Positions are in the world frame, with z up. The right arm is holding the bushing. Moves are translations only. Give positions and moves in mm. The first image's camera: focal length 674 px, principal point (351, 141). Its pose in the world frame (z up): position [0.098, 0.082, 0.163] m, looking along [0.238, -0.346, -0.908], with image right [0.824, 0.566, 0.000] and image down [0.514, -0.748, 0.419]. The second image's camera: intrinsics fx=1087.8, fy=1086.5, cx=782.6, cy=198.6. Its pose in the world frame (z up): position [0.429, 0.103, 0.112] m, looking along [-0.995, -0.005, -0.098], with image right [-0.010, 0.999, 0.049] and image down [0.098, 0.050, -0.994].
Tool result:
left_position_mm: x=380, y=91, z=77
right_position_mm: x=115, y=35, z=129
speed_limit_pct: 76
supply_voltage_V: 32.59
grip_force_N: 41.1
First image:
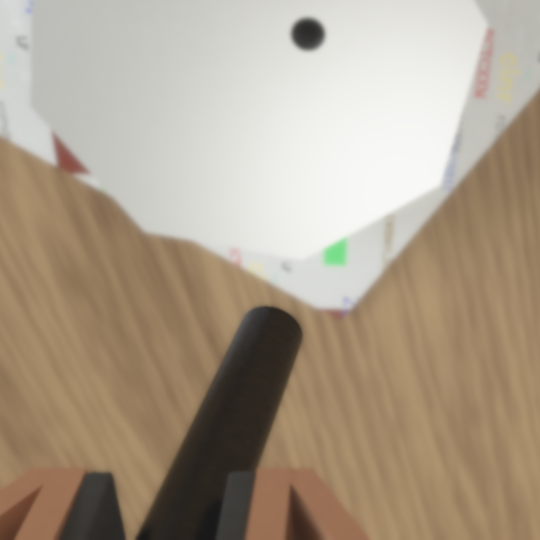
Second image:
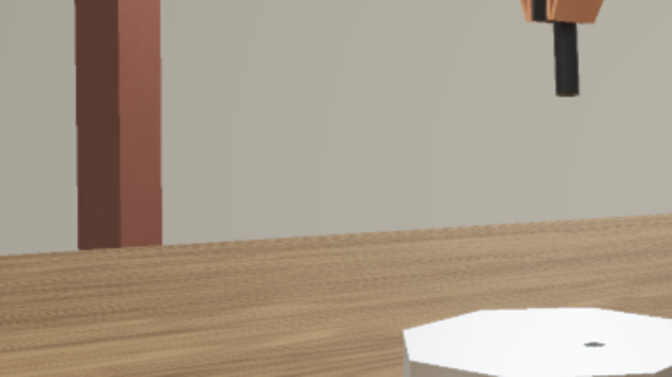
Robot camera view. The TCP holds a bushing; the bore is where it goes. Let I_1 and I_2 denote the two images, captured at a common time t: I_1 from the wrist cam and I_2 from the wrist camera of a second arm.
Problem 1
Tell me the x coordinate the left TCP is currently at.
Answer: 380
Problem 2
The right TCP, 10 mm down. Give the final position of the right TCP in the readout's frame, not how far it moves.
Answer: x=115, y=35, z=119
